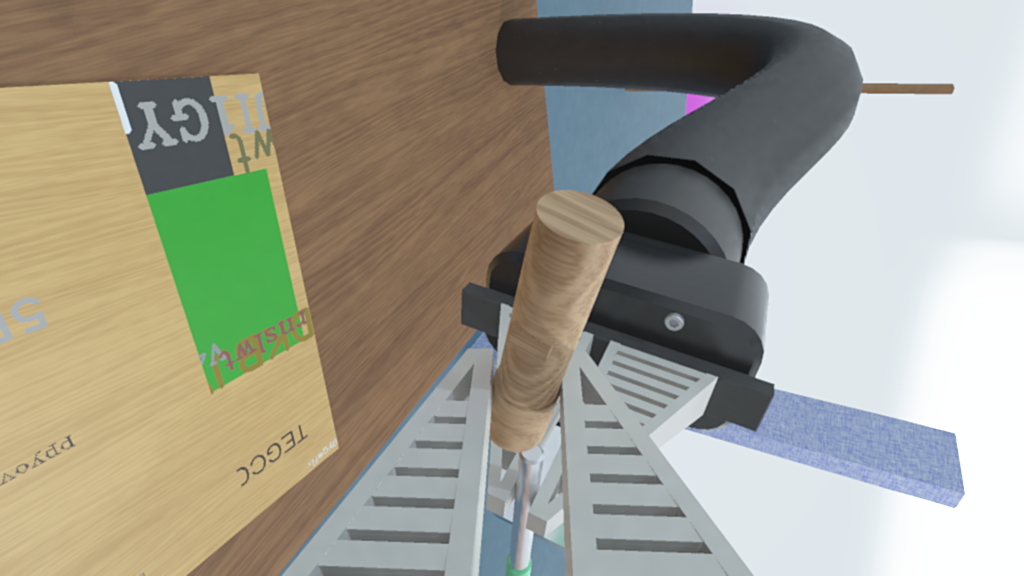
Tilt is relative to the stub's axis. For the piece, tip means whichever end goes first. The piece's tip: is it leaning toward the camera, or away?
away

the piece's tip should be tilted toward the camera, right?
yes

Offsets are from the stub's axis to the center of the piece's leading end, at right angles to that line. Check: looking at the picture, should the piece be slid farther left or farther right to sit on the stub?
Farther right

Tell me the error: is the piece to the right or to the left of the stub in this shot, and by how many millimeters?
To the left, 3.7 millimeters

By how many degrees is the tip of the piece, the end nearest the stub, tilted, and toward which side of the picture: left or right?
7.5° to the left

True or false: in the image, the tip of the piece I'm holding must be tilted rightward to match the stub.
True

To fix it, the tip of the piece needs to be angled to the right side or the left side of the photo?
It needs to be angled to the right side.

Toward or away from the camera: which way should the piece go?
Away from the camera
